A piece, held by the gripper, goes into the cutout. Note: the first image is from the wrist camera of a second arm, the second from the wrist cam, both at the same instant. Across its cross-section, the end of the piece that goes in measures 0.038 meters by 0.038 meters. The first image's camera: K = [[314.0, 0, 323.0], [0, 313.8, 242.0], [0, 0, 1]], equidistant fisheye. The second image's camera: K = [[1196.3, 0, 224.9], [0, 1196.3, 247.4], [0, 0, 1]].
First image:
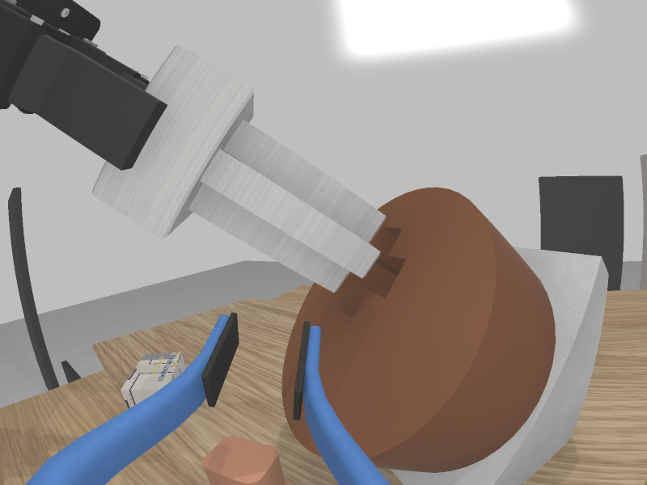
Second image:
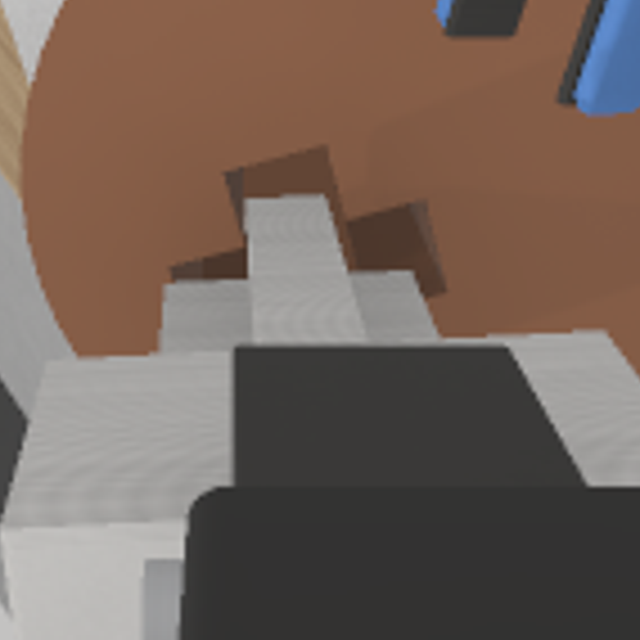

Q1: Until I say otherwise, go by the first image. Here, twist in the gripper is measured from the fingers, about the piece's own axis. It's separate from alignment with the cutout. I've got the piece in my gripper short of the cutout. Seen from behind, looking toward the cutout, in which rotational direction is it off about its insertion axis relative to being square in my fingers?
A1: Counter-clockwise

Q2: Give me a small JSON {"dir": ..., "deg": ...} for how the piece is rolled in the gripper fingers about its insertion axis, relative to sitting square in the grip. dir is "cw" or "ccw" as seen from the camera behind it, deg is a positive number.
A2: {"dir": "ccw", "deg": 3.0}

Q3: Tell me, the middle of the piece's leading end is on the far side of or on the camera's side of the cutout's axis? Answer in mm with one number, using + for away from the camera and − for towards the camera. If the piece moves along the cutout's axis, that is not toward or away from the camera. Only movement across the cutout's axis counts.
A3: 1

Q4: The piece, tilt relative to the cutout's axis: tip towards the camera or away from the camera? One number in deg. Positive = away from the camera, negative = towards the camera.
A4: -0.9

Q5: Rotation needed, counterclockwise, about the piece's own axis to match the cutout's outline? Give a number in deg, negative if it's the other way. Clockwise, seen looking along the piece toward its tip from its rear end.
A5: 12.9

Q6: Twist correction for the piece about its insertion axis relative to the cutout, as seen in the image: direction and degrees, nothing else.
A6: counterclockwise 12.9°

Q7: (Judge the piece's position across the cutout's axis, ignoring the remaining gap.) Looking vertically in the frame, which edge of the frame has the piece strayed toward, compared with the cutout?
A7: The top edge

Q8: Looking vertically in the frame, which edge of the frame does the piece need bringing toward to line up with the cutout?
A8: The bottom edge

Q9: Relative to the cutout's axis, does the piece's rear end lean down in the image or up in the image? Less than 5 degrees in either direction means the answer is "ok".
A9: ok
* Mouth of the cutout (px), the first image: [368, 269]
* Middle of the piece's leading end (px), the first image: [357, 252]
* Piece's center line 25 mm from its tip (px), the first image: [309, 221]
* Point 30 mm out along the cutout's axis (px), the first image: [313, 234]
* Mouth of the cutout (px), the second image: [308, 280]
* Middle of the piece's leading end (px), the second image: [288, 309]
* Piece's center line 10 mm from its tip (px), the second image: [292, 336]
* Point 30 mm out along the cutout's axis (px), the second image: [320, 358]
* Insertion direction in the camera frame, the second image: [0.01, -0.34, 0.94]
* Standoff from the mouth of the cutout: 9 mm
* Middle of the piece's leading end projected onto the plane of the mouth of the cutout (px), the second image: [286, 288]
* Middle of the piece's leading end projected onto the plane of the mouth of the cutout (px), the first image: [372, 262]
